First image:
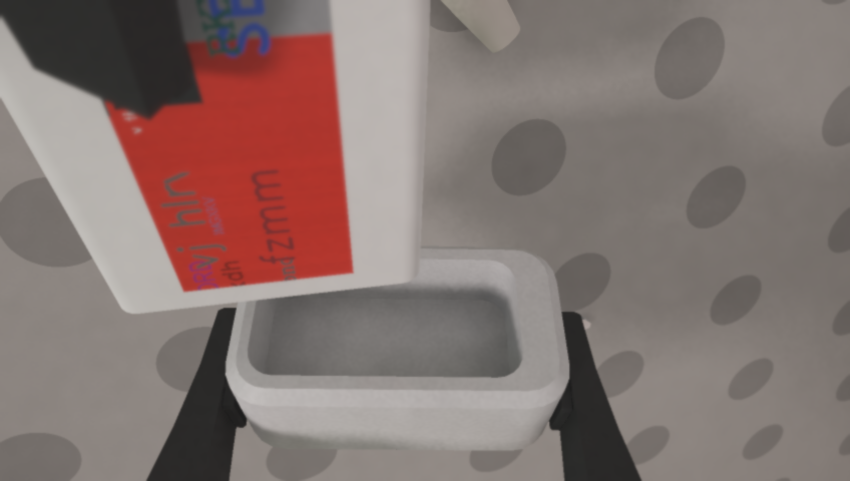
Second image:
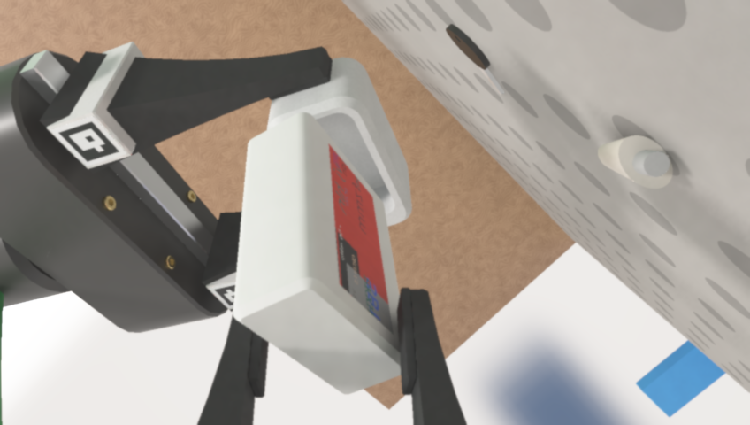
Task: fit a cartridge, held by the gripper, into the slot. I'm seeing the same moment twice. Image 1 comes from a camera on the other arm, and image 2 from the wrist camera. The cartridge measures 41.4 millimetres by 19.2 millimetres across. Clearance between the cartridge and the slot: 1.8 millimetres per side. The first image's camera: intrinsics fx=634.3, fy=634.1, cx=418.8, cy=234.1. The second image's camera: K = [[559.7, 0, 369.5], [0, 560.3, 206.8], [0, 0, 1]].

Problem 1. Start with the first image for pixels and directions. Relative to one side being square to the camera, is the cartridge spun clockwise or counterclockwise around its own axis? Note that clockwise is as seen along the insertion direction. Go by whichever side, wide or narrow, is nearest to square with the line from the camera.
Clockwise

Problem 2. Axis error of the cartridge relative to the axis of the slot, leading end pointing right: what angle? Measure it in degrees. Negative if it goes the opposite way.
-1

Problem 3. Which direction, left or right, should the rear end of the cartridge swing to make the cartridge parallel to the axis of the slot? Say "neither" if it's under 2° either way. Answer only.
neither

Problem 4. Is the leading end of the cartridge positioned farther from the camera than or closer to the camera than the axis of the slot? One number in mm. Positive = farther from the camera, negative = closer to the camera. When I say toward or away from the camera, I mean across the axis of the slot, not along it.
4

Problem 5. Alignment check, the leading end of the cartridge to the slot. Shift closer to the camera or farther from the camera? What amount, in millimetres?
Closer, 4 mm

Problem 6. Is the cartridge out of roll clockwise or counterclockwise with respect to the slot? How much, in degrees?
Counterclockwise, 9°

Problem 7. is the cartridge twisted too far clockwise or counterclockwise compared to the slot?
counterclockwise

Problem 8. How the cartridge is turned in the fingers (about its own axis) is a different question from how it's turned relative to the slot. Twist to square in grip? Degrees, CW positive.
+32°

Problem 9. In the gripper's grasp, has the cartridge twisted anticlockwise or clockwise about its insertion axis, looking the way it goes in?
Anticlockwise

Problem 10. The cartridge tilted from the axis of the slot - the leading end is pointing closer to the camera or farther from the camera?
Closer

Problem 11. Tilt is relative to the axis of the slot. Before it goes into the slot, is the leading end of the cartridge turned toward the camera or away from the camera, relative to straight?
toward
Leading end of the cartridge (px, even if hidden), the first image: (274, 251)
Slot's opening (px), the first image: (387, 313)
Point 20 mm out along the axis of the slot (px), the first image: (384, 245)
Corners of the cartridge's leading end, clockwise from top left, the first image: (146, 225), (395, 200), (410, 280), (132, 312)
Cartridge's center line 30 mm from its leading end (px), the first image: (235, 82)
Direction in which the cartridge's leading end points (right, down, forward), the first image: [-0.02, 0.66, 0.75]
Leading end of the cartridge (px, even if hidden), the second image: (320, 174)
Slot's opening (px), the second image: (341, 174)
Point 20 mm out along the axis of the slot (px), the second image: (340, 221)
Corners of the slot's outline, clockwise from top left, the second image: (275, 132), (348, 108), (398, 211), (336, 227)
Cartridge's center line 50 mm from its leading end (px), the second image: (329, 331)
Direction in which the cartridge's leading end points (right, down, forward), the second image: [-0.10, -0.70, 0.71]
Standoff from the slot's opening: 17 mm
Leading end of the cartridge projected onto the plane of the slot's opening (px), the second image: (322, 135)
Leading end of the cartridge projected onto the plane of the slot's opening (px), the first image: (290, 308)

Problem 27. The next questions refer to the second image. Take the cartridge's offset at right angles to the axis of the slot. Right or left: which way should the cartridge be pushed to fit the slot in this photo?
It should be pushed to the right.

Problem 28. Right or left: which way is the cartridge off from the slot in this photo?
It's off to the left.
